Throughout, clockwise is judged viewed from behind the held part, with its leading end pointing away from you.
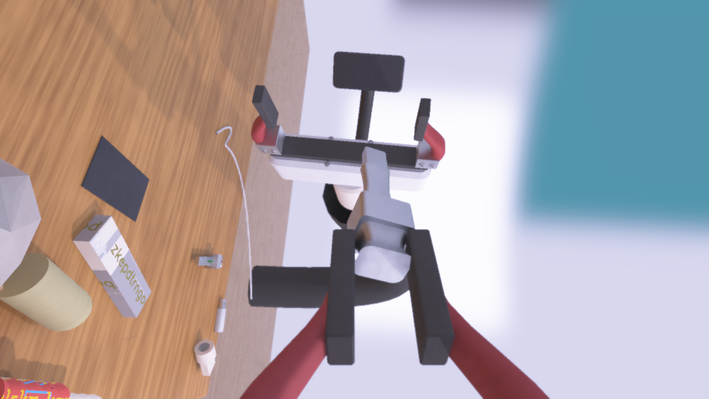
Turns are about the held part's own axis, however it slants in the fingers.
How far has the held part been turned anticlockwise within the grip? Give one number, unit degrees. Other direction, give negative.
-19
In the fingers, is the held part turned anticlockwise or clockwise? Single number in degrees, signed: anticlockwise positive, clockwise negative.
-19
